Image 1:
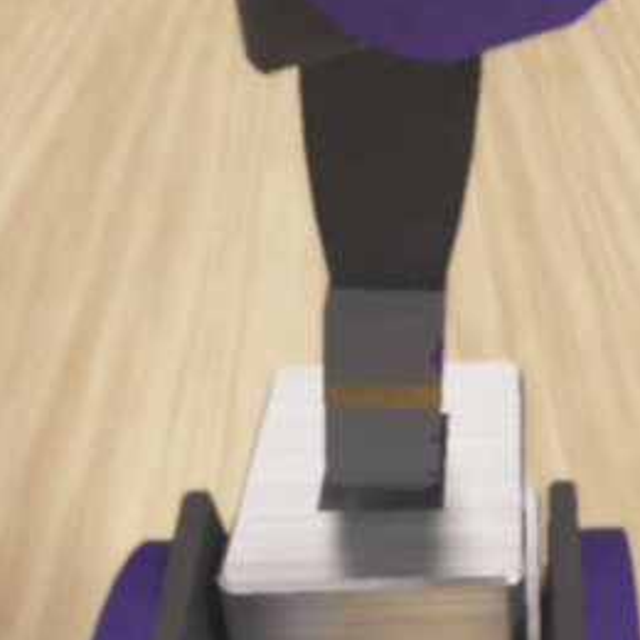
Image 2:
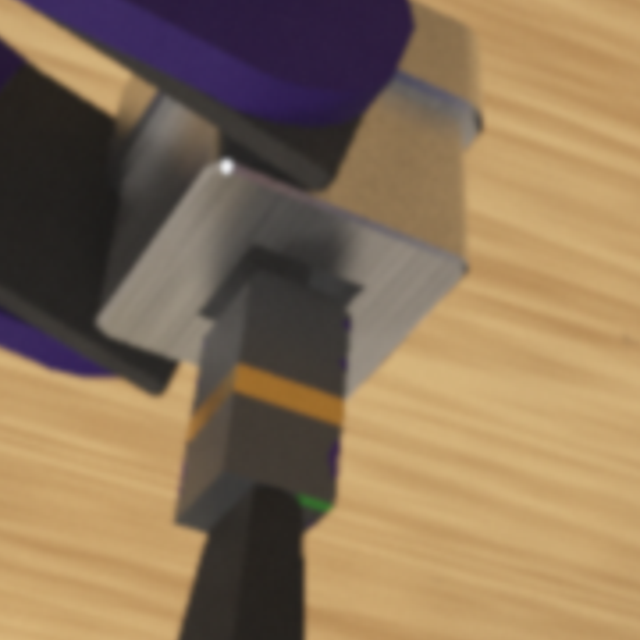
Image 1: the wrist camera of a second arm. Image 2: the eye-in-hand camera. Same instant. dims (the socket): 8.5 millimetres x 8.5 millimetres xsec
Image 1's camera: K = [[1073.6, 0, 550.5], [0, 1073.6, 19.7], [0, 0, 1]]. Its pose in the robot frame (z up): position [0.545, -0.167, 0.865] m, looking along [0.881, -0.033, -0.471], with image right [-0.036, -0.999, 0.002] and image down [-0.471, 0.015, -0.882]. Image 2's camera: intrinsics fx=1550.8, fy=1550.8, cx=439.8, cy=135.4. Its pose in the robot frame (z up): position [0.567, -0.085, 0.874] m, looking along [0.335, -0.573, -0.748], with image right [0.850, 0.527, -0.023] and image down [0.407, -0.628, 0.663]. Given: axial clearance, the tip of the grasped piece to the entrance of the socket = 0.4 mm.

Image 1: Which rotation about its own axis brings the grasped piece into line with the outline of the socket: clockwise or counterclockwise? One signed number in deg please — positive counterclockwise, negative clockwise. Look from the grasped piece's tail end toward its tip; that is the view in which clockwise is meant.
-1
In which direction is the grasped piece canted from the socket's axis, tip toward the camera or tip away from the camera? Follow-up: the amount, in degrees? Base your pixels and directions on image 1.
away, 1°
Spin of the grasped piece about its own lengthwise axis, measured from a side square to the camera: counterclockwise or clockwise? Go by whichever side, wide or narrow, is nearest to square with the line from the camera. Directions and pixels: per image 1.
clockwise
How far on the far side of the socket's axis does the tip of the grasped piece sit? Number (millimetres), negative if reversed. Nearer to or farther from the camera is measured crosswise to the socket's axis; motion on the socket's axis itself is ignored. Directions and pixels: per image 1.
0.0
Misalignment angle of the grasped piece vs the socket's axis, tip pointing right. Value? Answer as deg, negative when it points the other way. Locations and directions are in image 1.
-4
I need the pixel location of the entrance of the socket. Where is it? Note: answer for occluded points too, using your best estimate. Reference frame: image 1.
(386, 459)
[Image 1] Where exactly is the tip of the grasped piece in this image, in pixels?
(385, 455)
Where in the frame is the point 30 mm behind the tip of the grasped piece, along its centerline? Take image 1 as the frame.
(392, 81)
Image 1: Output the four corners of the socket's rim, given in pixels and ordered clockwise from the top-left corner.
(334, 415), (450, 412), (444, 508), (315, 512)
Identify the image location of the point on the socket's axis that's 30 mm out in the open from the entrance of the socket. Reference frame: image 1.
(355, 84)
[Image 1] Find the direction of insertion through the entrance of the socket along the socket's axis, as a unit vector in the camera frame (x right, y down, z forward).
[-0.01, 0.90, 0.43]
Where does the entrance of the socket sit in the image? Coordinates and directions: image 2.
(280, 301)
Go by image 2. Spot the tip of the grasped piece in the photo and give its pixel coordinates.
(279, 305)
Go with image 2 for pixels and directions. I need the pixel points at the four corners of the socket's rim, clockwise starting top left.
(252, 242), (365, 286), (305, 355), (196, 315)
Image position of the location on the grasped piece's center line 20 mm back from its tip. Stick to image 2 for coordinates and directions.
(245, 576)
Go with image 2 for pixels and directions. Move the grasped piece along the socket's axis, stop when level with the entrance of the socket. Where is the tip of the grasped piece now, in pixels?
(280, 300)
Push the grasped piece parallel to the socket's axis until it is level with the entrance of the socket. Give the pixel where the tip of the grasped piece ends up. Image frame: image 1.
(386, 459)
